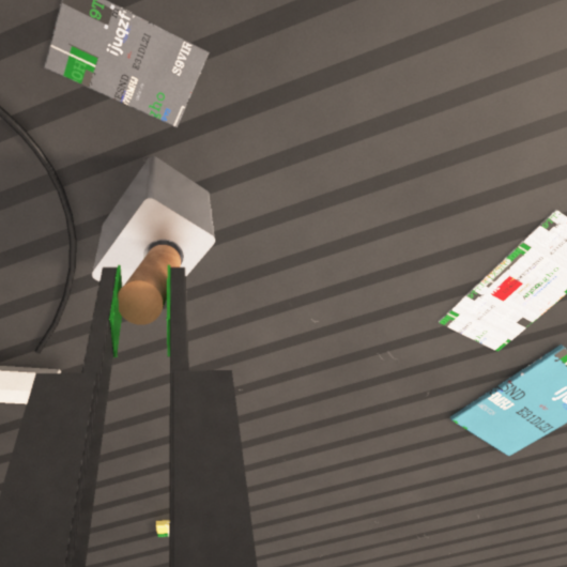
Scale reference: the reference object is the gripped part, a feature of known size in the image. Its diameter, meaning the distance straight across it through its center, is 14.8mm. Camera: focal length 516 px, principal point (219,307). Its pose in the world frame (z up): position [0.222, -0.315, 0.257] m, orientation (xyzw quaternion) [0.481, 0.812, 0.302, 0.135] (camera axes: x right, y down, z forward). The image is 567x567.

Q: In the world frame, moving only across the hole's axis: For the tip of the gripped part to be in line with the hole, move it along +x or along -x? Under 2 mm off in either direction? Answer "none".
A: none
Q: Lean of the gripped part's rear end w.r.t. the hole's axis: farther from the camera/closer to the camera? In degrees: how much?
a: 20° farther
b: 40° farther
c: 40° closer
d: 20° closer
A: d
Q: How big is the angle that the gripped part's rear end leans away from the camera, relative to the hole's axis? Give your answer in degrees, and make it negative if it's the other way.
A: -20
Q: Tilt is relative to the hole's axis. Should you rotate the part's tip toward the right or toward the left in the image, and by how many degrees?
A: Toward the left, 7°
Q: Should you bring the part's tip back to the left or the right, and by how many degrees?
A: The left, 7°
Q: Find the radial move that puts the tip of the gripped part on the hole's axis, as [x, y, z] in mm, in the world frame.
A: [0.0, 0.0, 0.0]
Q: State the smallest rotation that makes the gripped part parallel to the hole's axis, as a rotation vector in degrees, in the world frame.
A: [-15, 14, 0]
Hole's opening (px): (163,256)
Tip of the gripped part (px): (163,262)
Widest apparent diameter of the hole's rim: 35 px
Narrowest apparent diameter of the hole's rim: 30 px
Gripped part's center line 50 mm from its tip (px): (143,297)
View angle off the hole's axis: 33°
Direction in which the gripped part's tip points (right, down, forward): [0.03, -0.32, 0.95]
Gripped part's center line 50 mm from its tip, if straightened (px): (161,341)
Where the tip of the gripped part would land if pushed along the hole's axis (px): (163,256)
